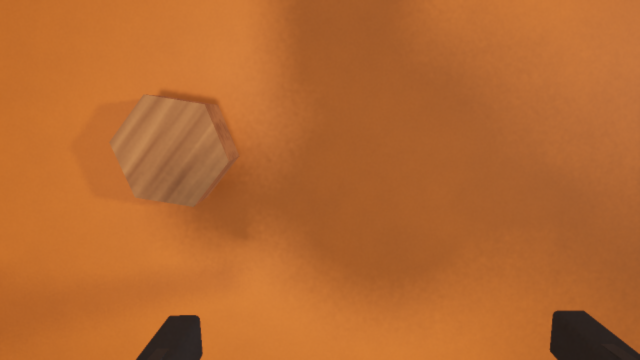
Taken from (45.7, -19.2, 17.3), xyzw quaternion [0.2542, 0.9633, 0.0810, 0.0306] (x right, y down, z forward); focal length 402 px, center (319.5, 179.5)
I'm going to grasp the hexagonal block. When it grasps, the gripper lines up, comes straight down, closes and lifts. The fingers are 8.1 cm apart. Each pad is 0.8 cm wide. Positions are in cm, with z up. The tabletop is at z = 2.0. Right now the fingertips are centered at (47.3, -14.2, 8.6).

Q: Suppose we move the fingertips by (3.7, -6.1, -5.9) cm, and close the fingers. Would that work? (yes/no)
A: yes

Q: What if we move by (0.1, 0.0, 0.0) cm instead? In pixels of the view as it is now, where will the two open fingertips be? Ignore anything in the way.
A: (198, 337) and (545, 333)

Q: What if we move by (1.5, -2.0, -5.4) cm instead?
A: (182, 228) and (406, 224)

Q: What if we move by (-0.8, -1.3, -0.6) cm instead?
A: (206, 263) and (541, 258)
